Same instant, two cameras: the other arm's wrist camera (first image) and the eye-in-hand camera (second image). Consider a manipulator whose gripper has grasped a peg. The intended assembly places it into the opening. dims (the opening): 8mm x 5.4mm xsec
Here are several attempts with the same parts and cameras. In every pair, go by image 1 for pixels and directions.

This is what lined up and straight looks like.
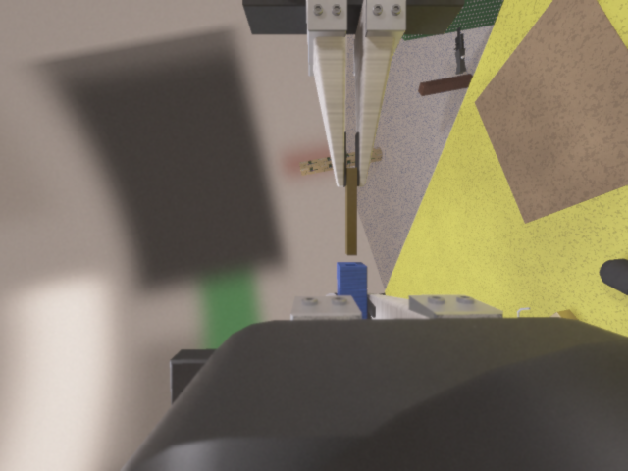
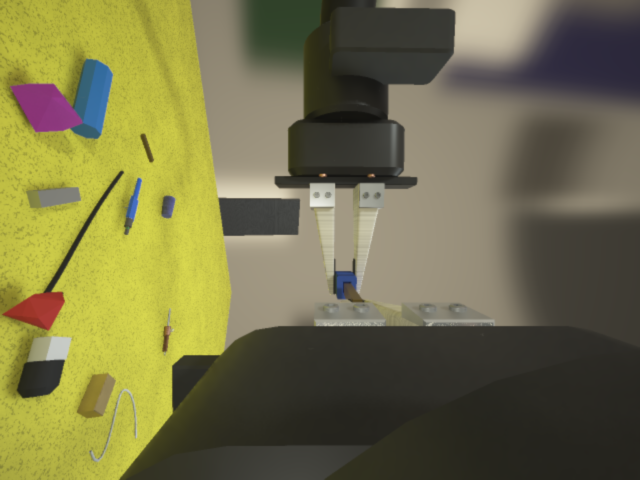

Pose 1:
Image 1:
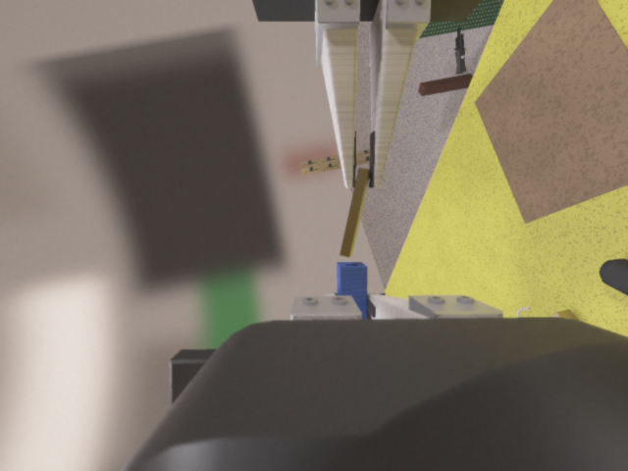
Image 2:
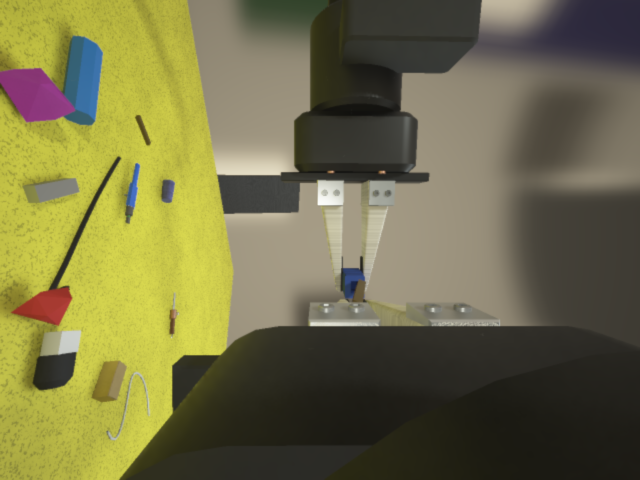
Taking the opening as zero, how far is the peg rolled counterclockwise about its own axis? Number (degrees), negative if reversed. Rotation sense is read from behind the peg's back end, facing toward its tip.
-18
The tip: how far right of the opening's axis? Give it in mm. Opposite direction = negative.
-2.8
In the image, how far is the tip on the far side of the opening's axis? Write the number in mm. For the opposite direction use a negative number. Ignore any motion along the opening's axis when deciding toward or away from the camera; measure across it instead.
-3.0
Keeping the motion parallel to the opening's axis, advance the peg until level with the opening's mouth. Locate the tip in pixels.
(345, 265)

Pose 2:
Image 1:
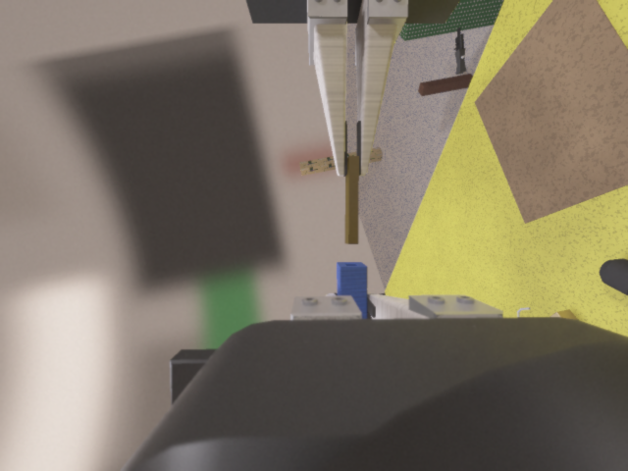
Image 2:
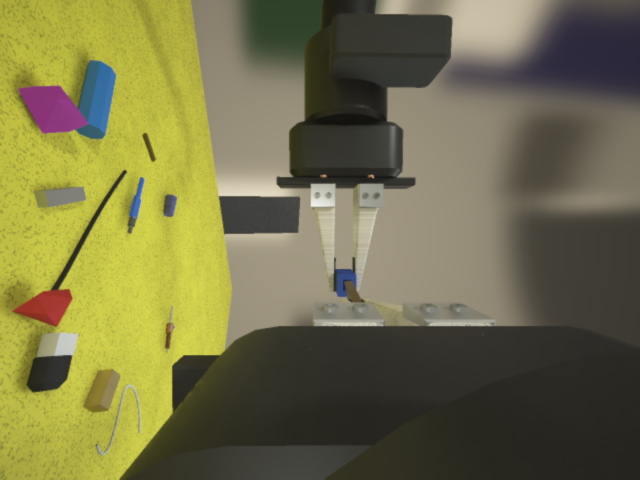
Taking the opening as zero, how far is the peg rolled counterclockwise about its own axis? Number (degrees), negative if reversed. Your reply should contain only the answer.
6
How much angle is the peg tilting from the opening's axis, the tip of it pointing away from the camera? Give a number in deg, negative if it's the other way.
-3
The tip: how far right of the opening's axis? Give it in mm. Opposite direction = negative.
0.1
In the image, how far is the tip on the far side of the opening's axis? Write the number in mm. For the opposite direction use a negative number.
-1.3
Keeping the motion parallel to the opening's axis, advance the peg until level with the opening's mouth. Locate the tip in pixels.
(351, 264)

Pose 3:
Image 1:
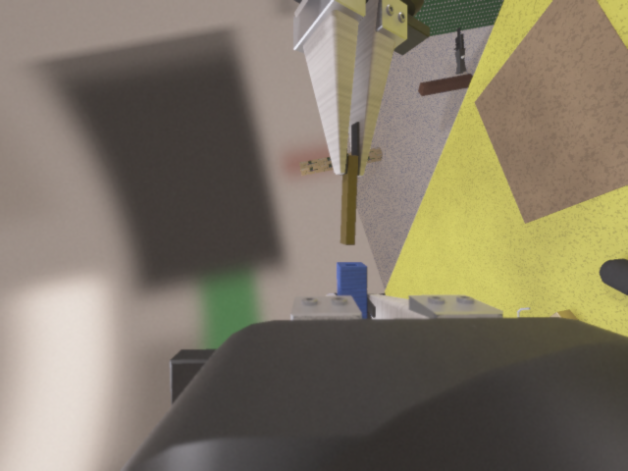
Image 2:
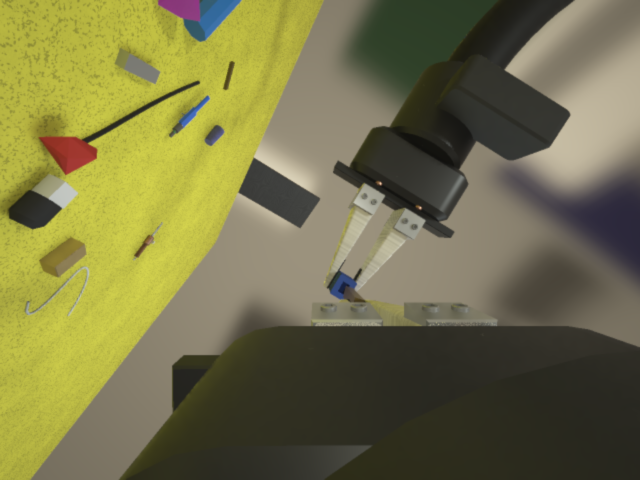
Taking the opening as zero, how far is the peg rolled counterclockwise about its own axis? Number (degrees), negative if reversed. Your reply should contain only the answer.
15
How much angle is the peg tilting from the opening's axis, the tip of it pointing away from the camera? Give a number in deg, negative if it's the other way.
2
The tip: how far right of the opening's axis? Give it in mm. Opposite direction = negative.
-1.9
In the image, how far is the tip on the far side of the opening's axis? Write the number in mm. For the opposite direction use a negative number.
-0.6
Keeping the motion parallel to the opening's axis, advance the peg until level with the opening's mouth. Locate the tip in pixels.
(347, 264)
